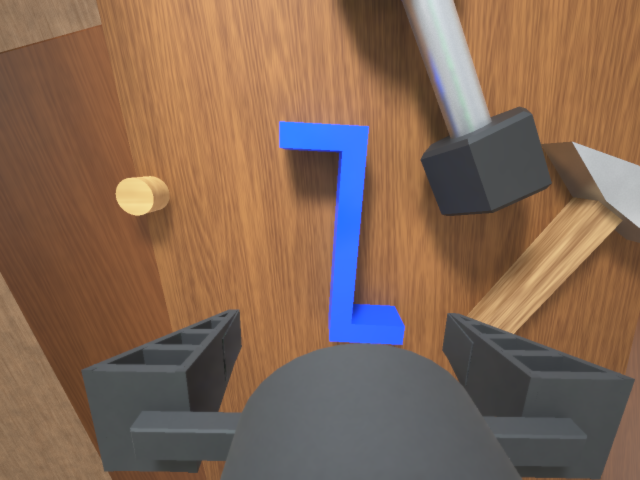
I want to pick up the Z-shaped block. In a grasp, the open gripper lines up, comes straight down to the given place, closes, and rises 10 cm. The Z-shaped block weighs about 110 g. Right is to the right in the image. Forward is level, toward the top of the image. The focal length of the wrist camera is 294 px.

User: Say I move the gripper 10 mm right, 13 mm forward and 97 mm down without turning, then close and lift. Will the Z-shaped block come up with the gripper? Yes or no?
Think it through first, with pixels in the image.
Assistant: Open fingertips: (289, 237) and (406, 239)
Their height above the table: 24 mm
Way in: clear.
The fingers overlap it by 9 mm from their tips.
Width at the pads: 15 mm
Once gripped, the pads press on it head-on.
Weight: about 110 g
Center of mass: (345, 238), 2 mm horizontally from the middle of where it's gripped
The pads can hold that.
Answer: Yes

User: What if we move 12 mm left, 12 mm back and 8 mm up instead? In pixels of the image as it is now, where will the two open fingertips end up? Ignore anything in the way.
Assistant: (208, 365) and (420, 369)

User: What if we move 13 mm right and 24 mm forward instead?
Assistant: (270, 274) and (485, 278)
